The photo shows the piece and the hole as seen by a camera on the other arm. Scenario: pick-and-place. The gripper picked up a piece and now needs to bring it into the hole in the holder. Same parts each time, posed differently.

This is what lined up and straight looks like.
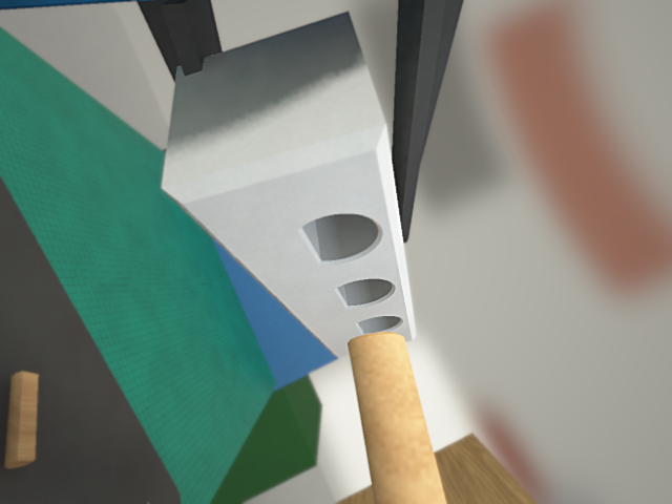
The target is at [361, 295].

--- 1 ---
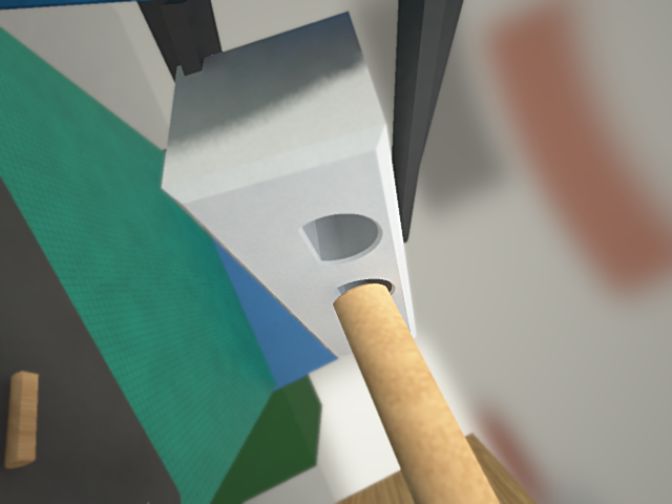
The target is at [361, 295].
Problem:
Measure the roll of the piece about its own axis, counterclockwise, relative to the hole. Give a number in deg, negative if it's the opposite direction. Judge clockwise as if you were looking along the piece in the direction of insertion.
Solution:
10
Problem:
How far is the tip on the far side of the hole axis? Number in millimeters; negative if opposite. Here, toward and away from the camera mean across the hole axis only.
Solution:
-1.2
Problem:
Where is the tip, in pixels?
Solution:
[357, 300]

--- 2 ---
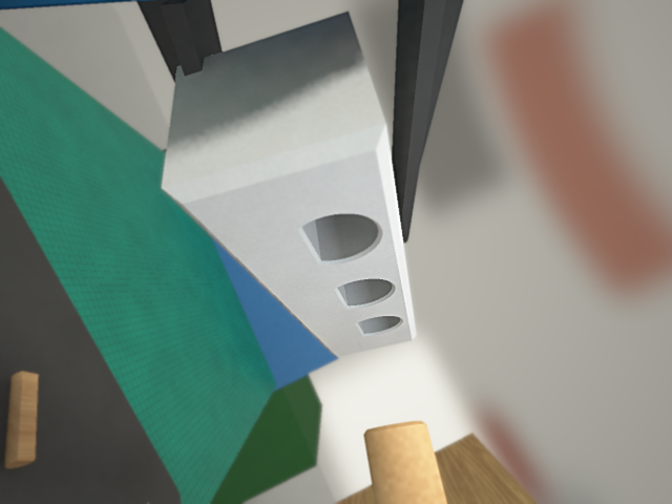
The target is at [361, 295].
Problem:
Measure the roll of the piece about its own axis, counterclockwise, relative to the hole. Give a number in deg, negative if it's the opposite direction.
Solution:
0
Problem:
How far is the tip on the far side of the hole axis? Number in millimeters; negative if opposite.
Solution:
-0.2
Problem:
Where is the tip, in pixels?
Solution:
[388, 427]

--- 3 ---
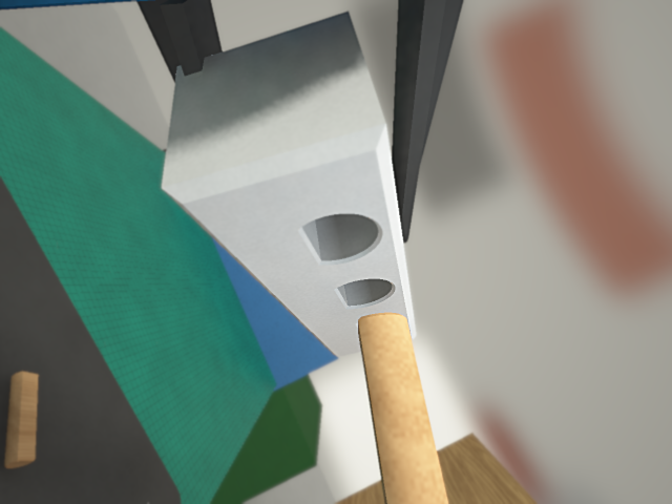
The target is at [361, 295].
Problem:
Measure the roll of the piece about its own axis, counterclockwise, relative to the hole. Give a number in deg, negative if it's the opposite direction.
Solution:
-10
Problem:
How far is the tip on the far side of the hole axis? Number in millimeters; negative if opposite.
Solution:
4.1
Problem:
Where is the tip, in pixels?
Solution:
[375, 322]

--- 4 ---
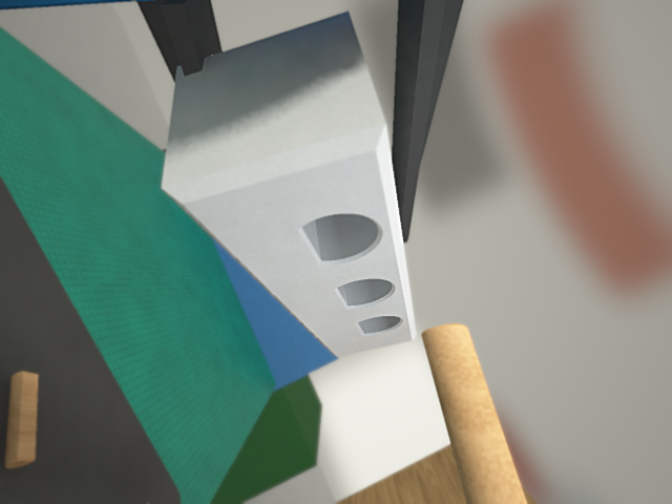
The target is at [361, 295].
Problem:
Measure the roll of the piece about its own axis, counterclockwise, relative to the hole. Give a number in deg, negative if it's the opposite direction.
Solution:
13
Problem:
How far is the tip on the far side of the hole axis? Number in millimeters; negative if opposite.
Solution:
25.5
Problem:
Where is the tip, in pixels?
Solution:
[440, 332]

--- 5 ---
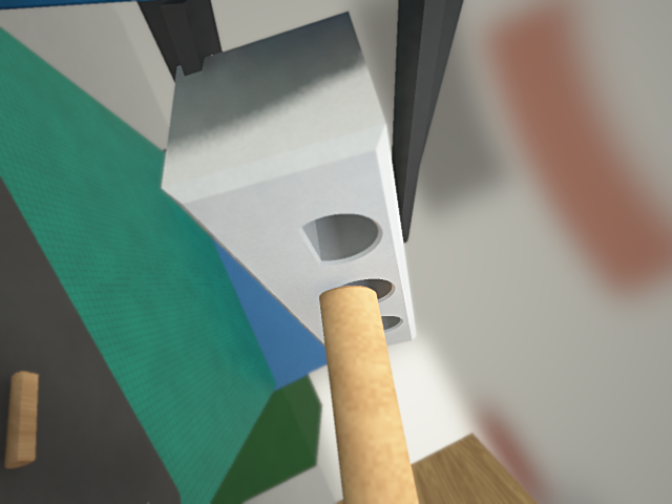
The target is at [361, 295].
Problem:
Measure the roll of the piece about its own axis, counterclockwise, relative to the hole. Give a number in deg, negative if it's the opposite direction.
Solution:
4
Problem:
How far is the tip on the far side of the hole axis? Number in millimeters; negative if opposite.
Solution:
-2.2
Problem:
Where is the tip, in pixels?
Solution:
[344, 297]

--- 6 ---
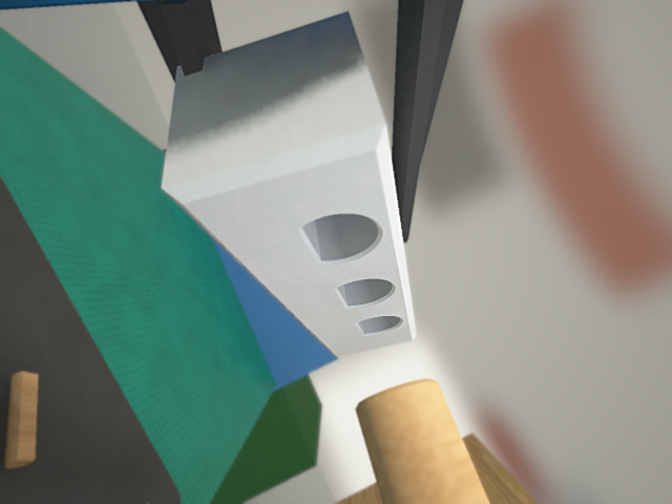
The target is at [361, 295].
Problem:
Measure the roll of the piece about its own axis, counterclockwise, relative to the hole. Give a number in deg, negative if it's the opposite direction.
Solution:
23
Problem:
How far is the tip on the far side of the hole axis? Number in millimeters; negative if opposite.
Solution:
-16.6
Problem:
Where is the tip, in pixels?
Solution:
[393, 393]

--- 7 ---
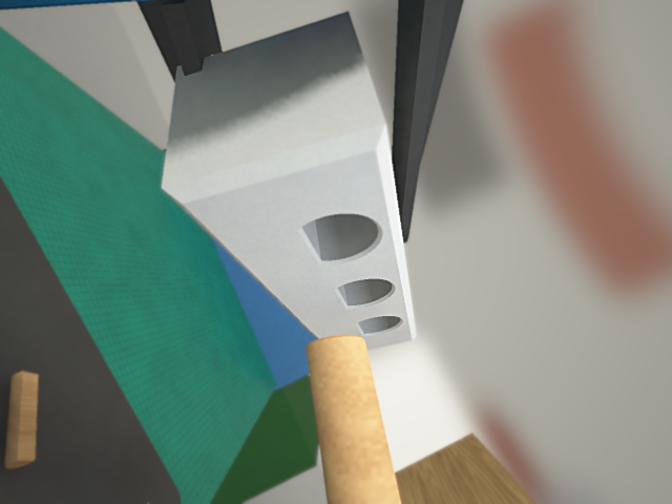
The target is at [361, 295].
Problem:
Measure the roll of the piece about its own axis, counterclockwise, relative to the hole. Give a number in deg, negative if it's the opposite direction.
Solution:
3
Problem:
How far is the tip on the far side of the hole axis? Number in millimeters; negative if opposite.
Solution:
1.4
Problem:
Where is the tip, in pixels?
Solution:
[332, 344]
